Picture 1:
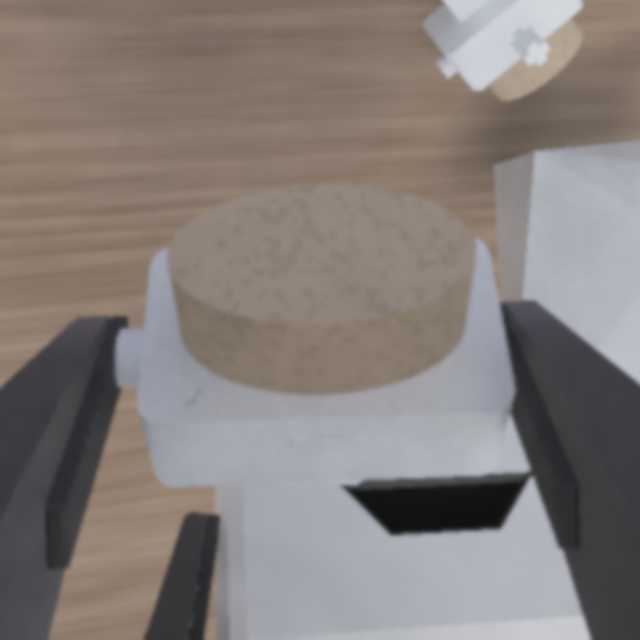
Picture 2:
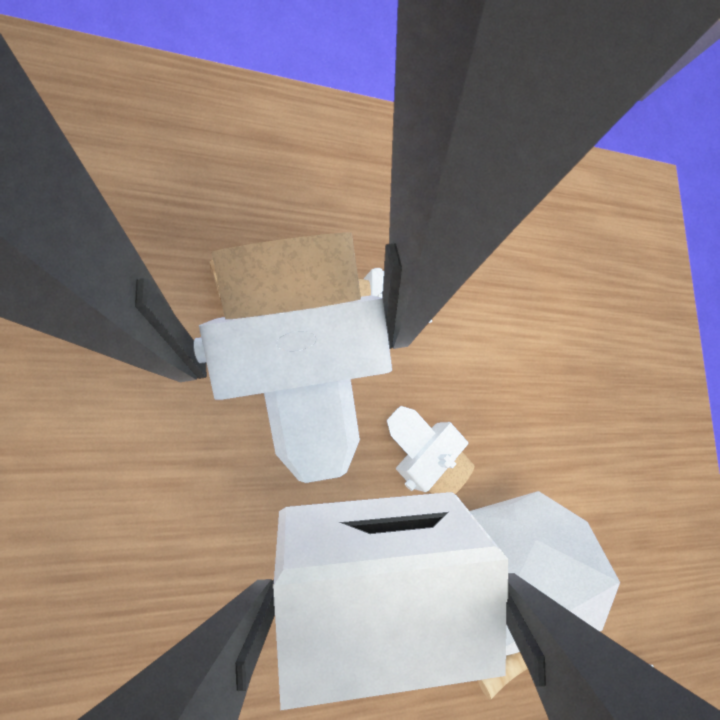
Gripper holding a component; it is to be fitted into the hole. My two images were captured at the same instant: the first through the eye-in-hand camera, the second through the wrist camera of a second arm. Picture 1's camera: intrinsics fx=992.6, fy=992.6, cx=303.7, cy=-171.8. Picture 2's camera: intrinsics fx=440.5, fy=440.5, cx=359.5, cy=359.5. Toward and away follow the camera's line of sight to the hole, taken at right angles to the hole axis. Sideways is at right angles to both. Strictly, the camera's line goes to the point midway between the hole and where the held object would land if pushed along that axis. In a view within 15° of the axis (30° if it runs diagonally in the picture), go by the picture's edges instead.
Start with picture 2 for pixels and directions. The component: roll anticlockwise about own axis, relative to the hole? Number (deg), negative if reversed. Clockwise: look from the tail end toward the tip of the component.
-3

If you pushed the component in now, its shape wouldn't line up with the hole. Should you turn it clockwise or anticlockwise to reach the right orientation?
Turn it anticlockwise.

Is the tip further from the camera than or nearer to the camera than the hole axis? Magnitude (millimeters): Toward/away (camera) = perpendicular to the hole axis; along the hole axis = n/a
4.0 mm nearer

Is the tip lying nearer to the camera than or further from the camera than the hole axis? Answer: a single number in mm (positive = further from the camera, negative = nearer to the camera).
-4.0

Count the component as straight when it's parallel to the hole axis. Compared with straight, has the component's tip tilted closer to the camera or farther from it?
Farther from the camera.

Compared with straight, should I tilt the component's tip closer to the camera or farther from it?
Closer to the camera.

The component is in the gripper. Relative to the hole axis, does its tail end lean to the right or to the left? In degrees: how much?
7° left

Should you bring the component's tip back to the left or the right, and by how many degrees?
The left, 7°
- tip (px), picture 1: [324, 477]
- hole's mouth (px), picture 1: [441, 504]
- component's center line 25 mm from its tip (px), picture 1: [323, 386]
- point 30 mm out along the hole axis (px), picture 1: [486, 394]
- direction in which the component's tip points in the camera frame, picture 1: [0.02, 0.80, 0.60]
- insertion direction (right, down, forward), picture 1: [-0.10, 0.82, 0.56]
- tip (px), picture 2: [322, 478]
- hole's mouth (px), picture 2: [398, 523]
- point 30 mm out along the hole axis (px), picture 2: [396, 403]
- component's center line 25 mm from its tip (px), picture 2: [304, 372]
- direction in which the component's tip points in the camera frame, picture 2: [0.14, 0.97, 0.19]
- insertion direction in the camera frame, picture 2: [0.02, 0.99, 0.14]
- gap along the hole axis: 13.8 mm
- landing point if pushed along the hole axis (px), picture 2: [324, 534]
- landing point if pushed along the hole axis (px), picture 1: [313, 524]

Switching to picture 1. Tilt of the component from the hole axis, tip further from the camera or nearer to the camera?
further

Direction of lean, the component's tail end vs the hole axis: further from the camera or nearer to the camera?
nearer

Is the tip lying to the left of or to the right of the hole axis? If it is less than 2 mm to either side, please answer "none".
left

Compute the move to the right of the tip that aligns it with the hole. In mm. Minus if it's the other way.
14.9
